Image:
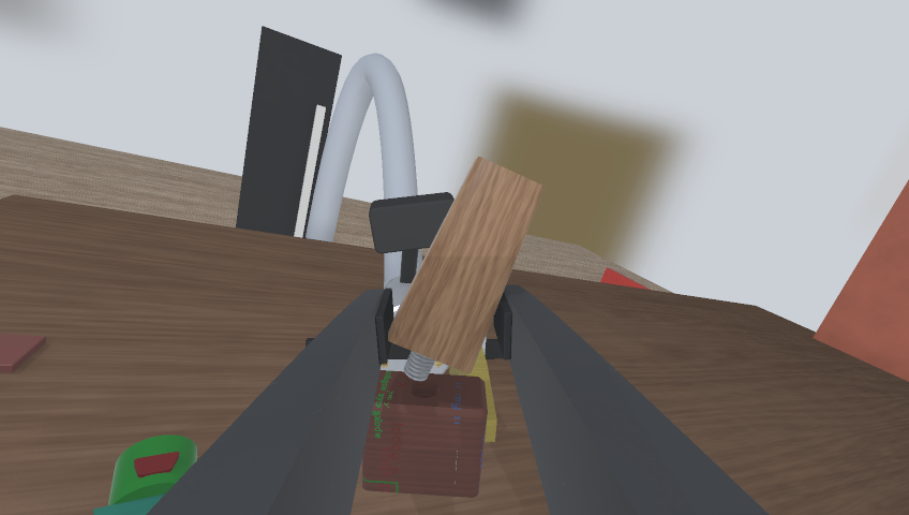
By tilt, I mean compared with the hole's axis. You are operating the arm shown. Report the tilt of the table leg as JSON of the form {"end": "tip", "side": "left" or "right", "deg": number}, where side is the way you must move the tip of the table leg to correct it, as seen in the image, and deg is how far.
{"end": "tip", "side": "right", "deg": 20}
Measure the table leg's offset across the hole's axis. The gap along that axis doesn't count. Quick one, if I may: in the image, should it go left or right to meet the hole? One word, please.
right
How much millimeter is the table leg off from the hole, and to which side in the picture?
3.8 mm to the left
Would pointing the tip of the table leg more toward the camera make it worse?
Yes
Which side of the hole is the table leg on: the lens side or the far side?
the far side
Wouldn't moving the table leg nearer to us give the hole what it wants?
Yes
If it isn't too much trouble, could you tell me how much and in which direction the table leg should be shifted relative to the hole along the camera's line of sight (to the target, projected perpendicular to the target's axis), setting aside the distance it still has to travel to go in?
2.3 mm toward the camera
